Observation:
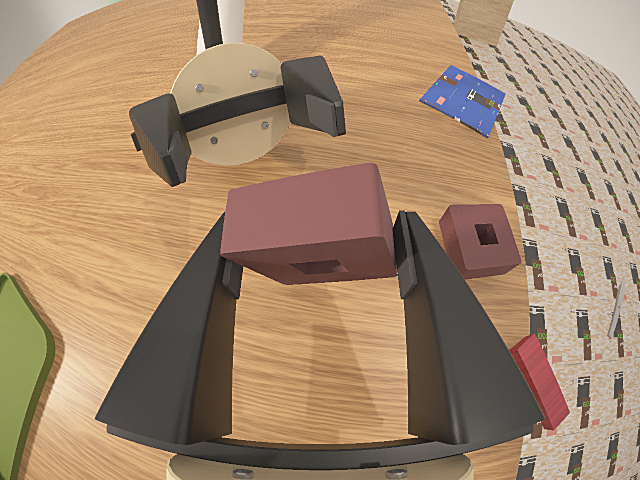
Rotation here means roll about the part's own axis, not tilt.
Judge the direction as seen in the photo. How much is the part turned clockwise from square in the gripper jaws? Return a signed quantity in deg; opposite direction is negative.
-19
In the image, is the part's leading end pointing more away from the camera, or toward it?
Away
